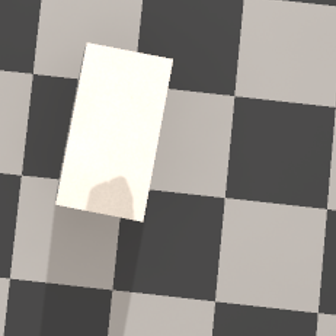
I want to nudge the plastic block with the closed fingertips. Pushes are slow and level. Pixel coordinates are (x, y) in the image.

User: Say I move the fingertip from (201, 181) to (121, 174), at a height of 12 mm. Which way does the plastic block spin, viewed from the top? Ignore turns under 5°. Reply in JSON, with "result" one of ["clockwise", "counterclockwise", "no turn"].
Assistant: {"result": "clockwise"}

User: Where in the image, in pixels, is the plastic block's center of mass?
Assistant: (111, 130)
